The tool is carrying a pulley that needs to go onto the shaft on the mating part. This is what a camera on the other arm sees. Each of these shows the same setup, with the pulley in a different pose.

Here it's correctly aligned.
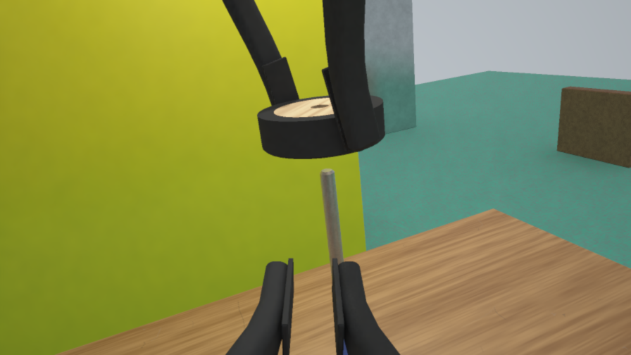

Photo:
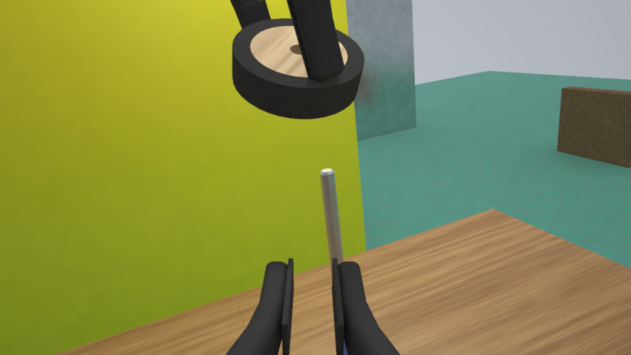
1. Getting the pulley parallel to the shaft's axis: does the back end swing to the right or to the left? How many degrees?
13° left
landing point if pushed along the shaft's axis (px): (306,168)
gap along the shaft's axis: 35.5 mm

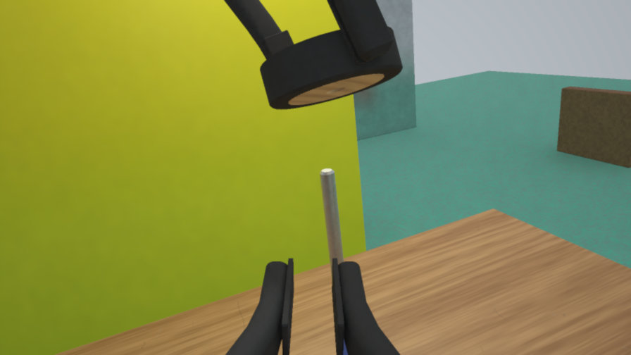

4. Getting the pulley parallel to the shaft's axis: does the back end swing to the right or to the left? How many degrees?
9° right
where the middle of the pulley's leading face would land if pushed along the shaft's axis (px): (344,177)
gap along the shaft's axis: 32.4 mm
